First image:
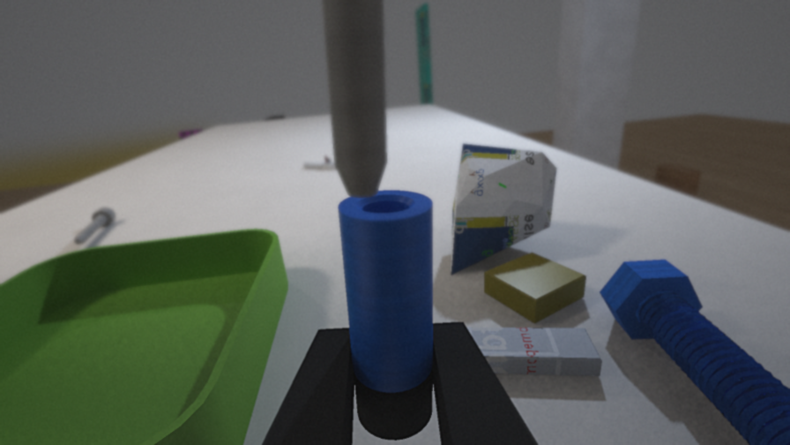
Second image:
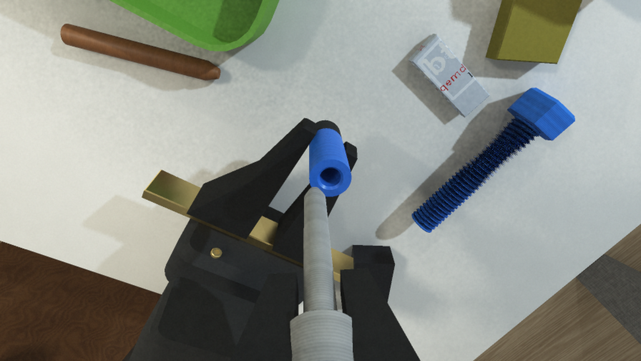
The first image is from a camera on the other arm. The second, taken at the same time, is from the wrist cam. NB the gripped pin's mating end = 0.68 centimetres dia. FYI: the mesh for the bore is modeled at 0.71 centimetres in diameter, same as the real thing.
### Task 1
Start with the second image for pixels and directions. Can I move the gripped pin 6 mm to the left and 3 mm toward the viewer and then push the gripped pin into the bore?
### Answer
No. That move goes the wrong way. Move the gripped pin 6 mm to the right and 3 mm toward the viewer. Then push it straight in.
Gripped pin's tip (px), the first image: (362, 192)
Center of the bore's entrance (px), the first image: (385, 203)
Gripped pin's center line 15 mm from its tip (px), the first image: (356, 69)
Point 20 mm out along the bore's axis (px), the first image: (378, 55)
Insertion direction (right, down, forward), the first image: [0.03, 0.93, 0.36]
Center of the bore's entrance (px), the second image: (330, 178)
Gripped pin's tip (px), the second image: (314, 191)
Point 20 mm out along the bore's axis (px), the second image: (335, 213)
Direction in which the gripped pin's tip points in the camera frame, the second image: [-0.04, -0.50, 0.86]
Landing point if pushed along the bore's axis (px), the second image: (314, 186)
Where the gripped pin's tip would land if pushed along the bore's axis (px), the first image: (364, 216)

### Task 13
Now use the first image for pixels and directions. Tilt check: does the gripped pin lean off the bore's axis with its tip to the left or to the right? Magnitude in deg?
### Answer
1 deg left

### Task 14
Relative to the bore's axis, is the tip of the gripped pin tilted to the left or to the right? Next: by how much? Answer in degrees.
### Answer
1 deg left
